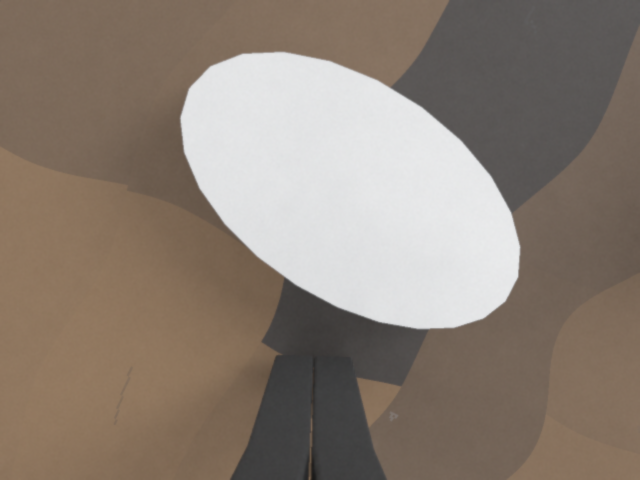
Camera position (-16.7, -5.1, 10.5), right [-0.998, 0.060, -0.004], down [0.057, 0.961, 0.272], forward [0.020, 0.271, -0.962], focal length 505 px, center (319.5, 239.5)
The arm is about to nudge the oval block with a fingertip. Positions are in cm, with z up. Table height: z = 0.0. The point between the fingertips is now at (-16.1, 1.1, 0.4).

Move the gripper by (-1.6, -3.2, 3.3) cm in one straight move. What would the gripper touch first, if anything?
Nothing
